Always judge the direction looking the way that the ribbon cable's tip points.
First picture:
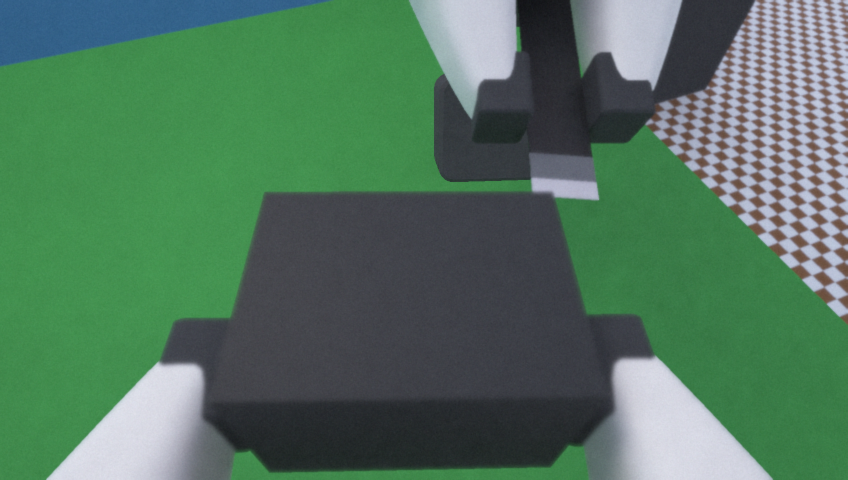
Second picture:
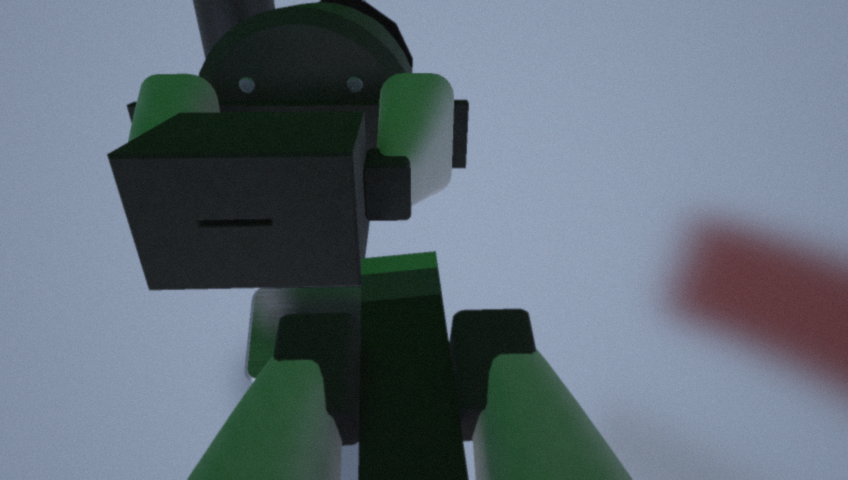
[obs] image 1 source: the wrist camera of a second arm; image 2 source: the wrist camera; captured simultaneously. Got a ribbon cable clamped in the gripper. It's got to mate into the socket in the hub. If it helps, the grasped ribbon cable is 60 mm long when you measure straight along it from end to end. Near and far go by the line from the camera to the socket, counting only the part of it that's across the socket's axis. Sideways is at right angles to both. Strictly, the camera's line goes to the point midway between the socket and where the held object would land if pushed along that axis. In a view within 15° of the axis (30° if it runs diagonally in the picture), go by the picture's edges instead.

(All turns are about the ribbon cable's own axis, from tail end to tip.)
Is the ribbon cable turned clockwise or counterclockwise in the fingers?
Counterclockwise
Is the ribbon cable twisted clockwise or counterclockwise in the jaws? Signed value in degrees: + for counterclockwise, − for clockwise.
3.9
